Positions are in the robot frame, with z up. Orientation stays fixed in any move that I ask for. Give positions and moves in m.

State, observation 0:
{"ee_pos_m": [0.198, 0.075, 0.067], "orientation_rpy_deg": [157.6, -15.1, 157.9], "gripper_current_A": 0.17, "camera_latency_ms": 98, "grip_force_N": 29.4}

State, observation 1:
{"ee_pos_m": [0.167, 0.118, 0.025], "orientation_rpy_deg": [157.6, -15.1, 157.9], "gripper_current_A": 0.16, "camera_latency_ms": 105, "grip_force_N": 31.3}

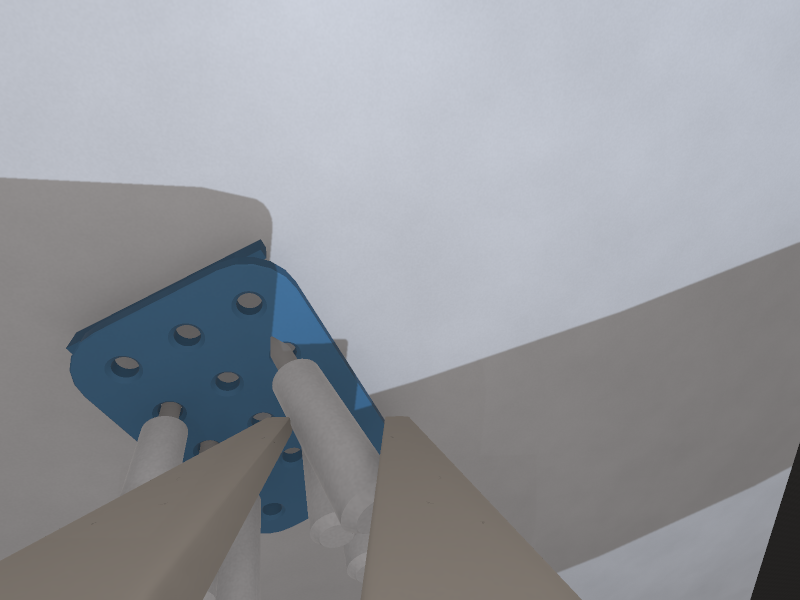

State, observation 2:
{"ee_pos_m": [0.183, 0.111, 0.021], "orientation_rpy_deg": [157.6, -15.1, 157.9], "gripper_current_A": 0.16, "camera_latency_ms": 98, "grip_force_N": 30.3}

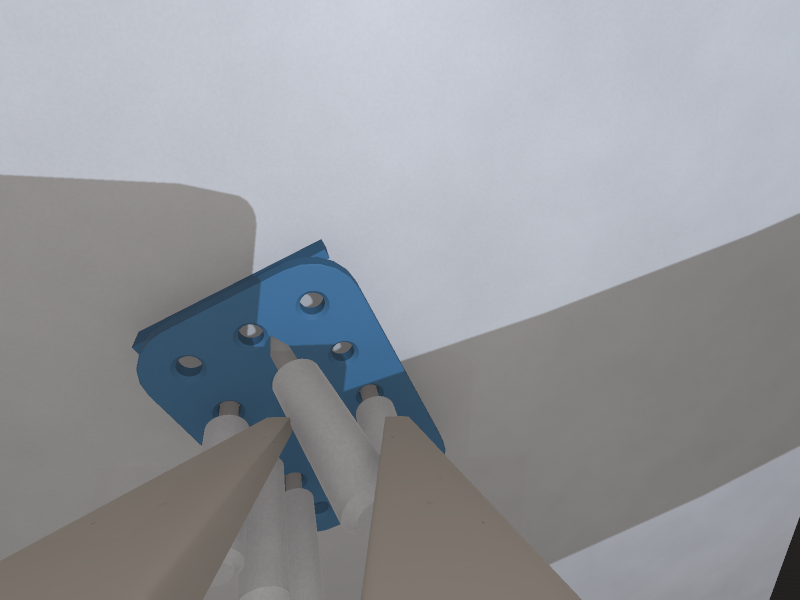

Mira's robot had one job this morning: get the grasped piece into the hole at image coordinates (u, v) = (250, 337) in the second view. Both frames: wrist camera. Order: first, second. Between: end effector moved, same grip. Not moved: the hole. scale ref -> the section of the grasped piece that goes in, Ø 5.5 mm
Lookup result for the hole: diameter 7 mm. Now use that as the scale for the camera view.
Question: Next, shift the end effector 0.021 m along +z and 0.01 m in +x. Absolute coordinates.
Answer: [0.193, 0.111, 0.042]
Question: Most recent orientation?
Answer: [157.6, -15.1, 157.9]
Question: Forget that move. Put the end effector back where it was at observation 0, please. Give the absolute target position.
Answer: [0.198, 0.075, 0.067]
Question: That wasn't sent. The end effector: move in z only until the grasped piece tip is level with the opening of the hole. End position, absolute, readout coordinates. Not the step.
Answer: [0.183, 0.111, 0.019]
